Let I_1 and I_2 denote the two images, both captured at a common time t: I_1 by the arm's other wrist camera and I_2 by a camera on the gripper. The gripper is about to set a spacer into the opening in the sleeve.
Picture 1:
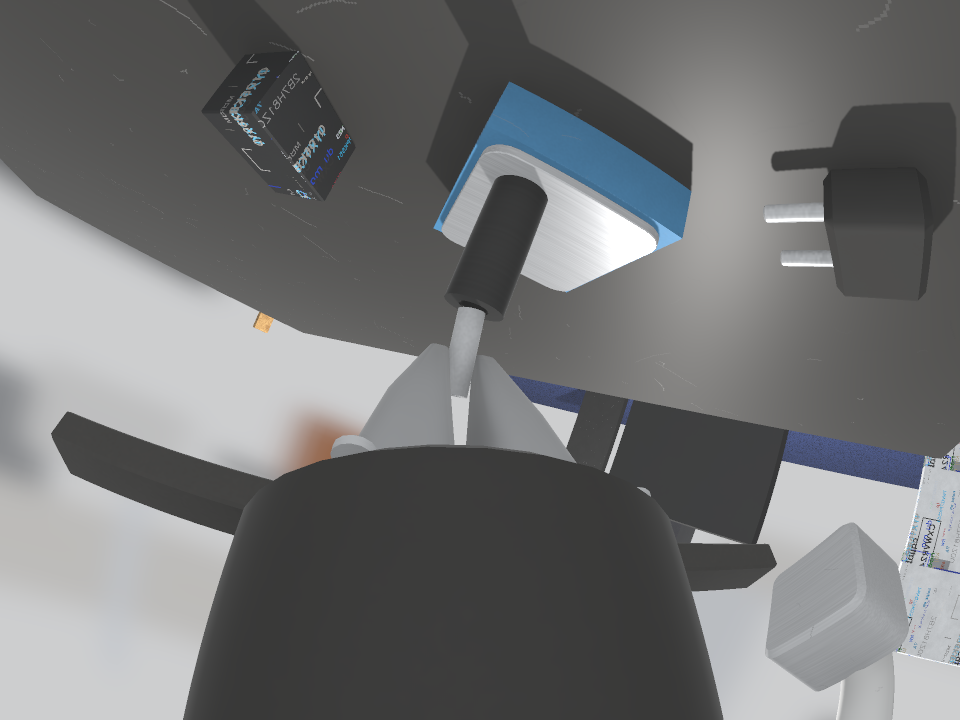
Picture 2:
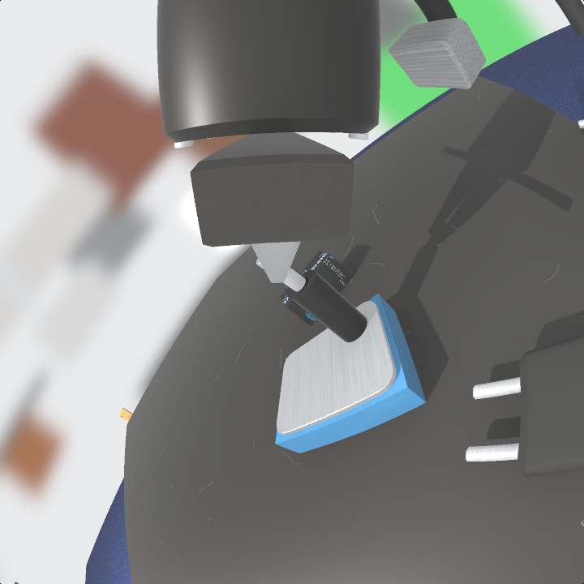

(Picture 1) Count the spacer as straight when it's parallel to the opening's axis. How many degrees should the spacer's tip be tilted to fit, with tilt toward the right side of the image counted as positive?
9°
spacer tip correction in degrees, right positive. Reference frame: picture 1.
9
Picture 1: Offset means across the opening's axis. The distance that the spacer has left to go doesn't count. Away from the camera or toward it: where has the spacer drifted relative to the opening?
Away from it
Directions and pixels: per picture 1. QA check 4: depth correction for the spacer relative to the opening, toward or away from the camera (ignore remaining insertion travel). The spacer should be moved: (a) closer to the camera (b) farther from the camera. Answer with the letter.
a
